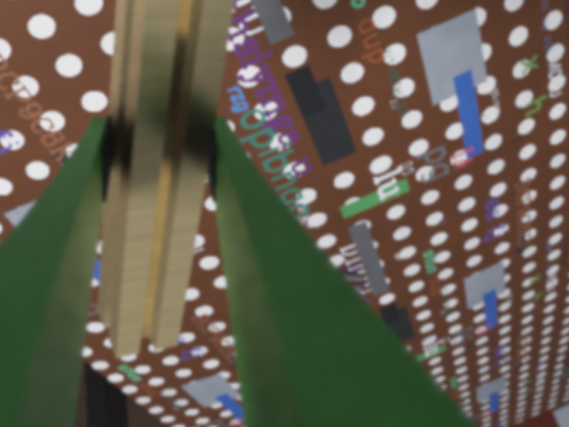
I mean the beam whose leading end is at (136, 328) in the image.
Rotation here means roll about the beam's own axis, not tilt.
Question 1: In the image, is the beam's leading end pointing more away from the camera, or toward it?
away

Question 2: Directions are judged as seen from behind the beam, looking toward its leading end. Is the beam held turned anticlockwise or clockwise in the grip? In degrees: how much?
anticlockwise, 20°
